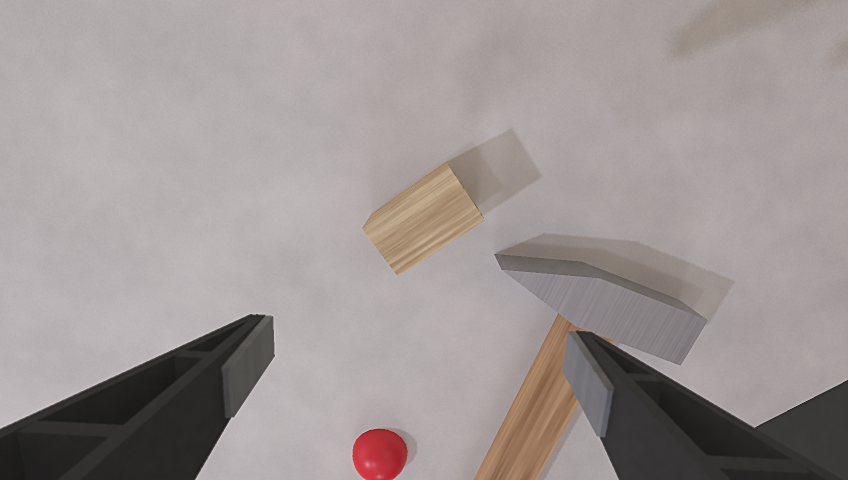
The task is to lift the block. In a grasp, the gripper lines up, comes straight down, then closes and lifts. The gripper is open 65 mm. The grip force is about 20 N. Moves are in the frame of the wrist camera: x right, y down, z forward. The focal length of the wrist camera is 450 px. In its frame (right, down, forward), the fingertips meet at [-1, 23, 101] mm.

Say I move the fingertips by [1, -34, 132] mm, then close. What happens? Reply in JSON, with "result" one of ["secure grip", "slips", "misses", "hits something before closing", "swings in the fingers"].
{"result": "secure grip"}

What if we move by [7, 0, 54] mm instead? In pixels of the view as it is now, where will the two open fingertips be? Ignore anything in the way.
[346, 302] and [535, 312]
